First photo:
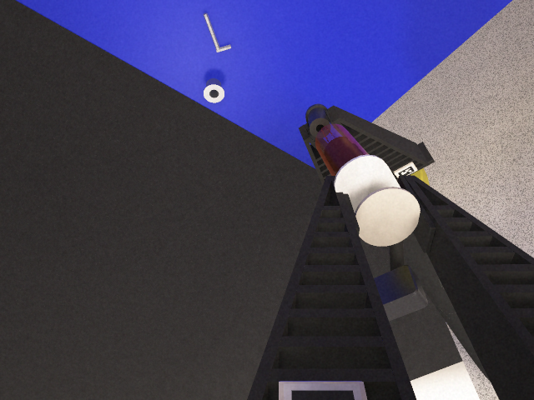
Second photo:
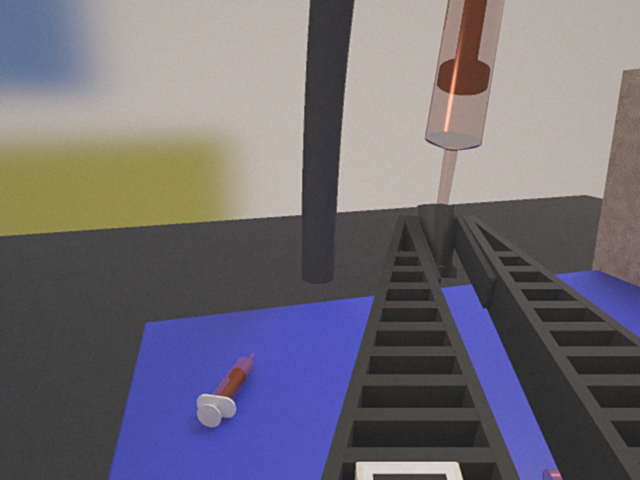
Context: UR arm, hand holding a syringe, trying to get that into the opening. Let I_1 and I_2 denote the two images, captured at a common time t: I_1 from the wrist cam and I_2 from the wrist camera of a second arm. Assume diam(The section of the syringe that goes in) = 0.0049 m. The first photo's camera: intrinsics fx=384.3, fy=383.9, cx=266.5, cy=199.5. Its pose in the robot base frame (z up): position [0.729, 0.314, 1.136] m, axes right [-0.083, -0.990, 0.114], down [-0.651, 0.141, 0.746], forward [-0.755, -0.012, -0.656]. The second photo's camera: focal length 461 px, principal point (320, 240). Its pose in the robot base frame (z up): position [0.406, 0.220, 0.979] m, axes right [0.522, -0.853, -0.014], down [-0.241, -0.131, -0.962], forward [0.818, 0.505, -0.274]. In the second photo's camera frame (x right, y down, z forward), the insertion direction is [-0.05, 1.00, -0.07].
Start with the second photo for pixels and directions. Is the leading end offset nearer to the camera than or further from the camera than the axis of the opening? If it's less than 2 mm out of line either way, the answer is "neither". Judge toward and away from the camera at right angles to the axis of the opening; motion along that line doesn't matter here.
neither
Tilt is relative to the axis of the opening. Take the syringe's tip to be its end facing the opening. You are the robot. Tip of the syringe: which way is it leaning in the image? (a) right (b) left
b
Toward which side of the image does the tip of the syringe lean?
Left
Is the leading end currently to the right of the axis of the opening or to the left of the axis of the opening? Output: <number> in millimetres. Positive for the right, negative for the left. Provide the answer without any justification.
2.2
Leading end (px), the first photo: (324, 129)
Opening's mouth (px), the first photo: (320, 128)
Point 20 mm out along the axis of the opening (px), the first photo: (322, 140)
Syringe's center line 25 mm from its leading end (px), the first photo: (332, 141)
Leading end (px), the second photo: (442, 204)
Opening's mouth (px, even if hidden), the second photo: (435, 206)
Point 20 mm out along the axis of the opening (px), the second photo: (437, 153)
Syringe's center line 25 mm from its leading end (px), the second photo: (453, 137)
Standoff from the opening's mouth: 0.5 mm
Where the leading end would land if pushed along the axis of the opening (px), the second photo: (442, 206)
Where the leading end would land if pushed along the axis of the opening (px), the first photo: (324, 129)
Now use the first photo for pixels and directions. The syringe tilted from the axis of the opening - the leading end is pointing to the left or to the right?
Left
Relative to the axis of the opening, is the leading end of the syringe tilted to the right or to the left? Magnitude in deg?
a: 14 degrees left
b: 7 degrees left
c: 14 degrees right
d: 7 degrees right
b
